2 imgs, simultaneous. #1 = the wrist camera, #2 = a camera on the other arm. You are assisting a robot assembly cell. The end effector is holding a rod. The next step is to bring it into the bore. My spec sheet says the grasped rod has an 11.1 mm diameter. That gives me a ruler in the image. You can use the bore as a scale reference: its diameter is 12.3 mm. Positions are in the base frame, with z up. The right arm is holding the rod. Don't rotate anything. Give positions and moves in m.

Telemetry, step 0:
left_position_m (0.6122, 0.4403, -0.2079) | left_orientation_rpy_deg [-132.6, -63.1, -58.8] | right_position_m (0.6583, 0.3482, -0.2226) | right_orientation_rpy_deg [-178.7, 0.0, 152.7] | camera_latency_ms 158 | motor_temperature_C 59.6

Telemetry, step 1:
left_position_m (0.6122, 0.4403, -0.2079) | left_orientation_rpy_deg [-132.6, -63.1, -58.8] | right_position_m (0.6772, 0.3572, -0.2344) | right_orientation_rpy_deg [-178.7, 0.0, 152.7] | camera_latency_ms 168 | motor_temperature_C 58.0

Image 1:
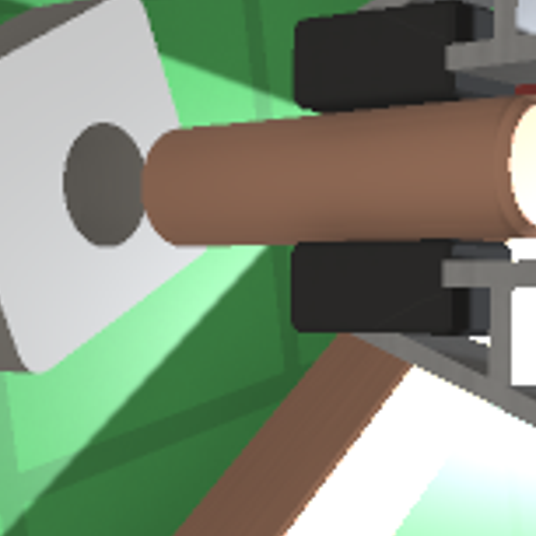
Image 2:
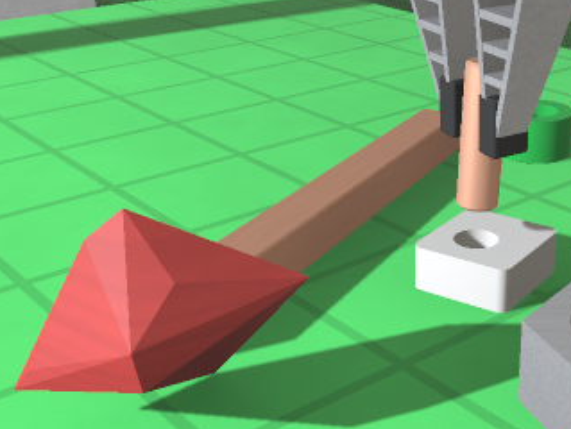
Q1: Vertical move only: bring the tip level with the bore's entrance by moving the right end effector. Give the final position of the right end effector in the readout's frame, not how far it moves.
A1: (0.6772, 0.3572, -0.2438)
